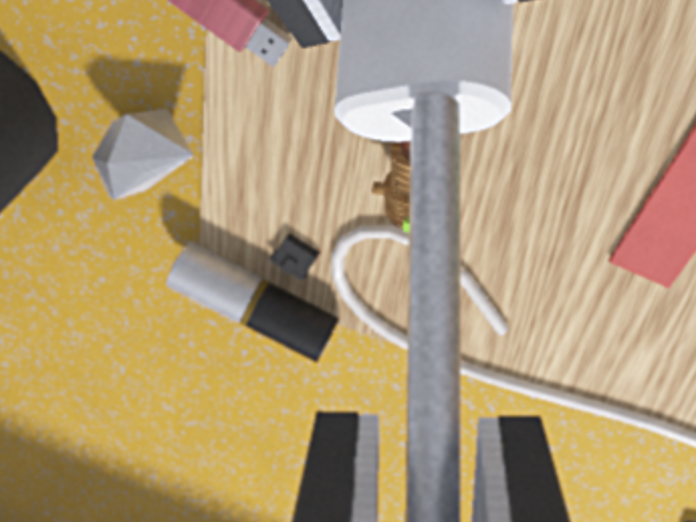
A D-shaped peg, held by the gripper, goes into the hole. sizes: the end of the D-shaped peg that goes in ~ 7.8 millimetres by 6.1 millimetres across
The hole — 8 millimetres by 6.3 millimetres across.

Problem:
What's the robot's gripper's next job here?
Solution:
Tilt the D-shaped peg's tail end 2 deg to the left, pivoting on its leading end. Roll it 32 deg anticlockwise, as seen from its tail end. Shift the D-shaped peg 1.7 mm to the left and 9.5 mm away from the viewer. Then slide it straight in.
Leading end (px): (430, 101)
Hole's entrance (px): (416, 119)
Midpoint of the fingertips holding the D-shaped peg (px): (426, 470)
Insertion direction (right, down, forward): [0.06, -0.96, 0.28]
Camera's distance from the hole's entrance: 13.5 cm
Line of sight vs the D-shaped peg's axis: 68 deg
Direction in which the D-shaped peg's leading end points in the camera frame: [0.02, -0.96, 0.27]
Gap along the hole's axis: 1.3 mm
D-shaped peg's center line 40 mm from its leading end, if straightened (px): (413, 426)
